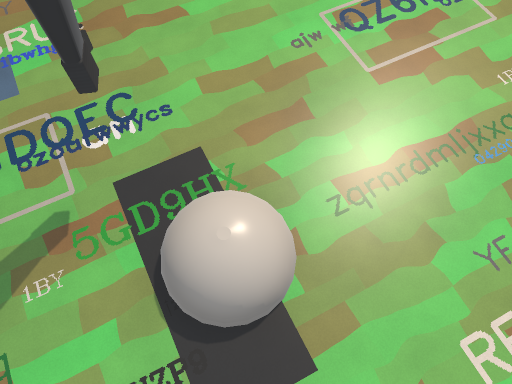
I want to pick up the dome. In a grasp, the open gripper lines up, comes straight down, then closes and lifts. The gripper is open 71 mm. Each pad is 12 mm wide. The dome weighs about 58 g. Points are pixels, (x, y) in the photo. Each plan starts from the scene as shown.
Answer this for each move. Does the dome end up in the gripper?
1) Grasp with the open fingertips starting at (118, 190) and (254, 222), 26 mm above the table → No.
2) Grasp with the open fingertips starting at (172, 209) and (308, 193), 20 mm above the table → No.
